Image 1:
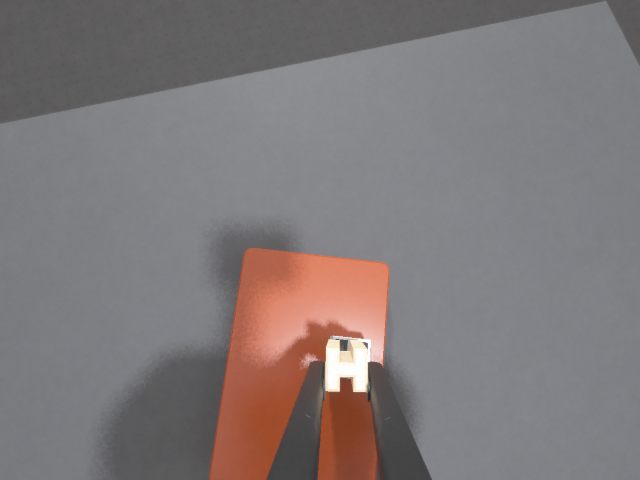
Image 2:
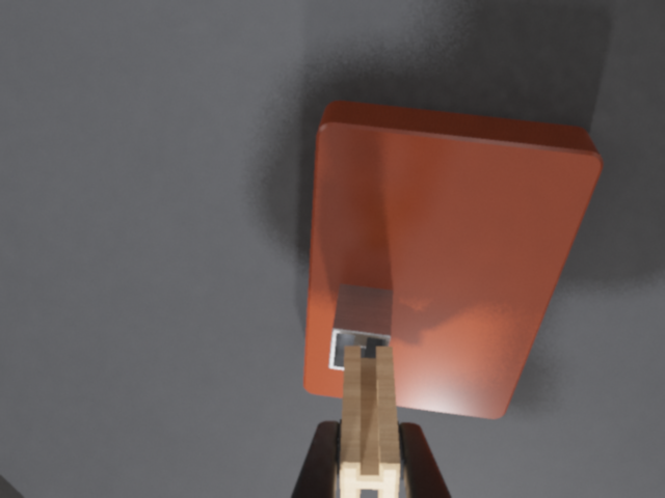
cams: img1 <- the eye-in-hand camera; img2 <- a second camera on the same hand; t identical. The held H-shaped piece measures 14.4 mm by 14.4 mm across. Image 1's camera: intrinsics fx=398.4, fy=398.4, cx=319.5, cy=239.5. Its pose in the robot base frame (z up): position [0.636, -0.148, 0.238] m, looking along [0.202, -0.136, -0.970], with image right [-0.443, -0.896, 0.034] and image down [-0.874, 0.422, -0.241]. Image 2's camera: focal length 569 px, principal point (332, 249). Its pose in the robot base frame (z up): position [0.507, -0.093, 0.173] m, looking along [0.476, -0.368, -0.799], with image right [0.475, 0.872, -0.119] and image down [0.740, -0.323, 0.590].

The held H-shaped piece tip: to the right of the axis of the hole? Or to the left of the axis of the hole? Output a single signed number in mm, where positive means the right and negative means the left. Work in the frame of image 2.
3.2

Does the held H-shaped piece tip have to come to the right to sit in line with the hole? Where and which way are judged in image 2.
no

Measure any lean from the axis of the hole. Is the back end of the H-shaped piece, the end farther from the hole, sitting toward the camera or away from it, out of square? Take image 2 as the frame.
Toward the camera

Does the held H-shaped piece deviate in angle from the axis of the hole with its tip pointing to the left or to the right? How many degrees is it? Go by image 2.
left, 4.2°

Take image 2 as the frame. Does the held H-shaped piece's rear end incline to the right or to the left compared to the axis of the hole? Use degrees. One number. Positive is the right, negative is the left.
4.2

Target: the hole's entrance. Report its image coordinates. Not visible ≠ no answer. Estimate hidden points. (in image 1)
(350, 357)

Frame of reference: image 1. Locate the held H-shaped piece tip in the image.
(344, 356)

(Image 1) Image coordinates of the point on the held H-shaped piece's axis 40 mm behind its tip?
(346, 368)

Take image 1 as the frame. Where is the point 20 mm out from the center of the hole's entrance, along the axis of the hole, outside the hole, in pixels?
(356, 360)

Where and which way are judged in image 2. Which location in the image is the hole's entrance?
(358, 353)

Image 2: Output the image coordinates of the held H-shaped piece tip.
(368, 361)

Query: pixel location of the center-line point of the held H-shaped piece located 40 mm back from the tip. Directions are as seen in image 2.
(369, 474)

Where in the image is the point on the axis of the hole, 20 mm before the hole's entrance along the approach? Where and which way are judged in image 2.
(352, 405)

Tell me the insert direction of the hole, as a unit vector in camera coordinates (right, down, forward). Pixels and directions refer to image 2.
[0.12, -0.59, 0.80]

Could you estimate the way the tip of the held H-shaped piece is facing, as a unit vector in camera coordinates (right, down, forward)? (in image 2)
[0.04, -0.54, 0.84]

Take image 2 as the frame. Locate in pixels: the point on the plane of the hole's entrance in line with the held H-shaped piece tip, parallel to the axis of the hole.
(368, 355)

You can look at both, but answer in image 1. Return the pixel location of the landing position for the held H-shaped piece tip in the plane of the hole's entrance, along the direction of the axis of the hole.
(343, 356)

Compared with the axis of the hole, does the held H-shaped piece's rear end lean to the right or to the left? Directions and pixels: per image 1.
left

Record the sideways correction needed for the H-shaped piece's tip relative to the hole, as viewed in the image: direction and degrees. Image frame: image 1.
Left, 4.5°

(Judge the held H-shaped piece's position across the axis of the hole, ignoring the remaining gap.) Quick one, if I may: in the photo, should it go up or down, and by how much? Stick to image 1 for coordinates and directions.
Down, 0.8 mm
